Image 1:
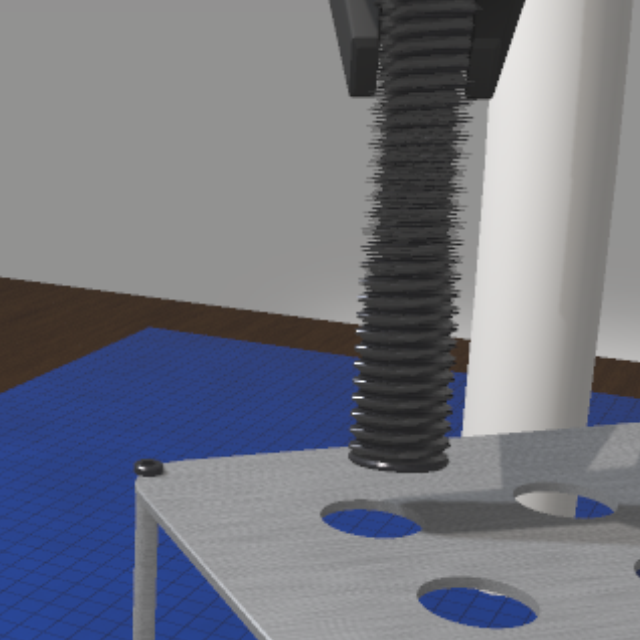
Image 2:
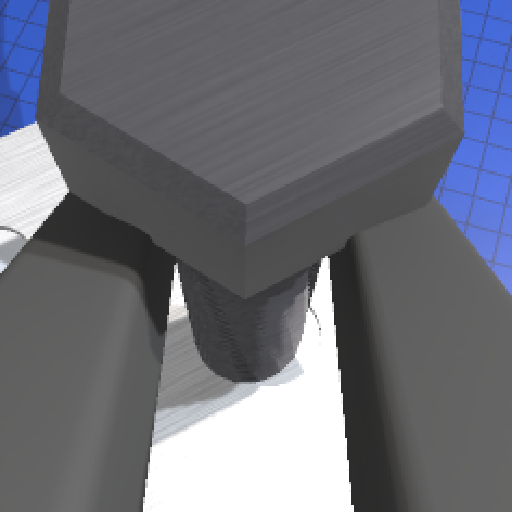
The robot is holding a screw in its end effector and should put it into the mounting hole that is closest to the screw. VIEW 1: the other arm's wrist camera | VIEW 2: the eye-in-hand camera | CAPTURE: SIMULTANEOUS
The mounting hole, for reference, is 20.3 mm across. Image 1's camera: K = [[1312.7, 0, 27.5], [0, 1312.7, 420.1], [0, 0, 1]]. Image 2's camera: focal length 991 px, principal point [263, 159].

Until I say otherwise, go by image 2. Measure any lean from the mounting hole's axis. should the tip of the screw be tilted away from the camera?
no
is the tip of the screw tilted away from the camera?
yes
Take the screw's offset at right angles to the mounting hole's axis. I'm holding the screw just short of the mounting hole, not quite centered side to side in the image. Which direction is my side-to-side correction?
Rightward.
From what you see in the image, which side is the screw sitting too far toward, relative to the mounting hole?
The left
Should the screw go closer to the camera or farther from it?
Farther
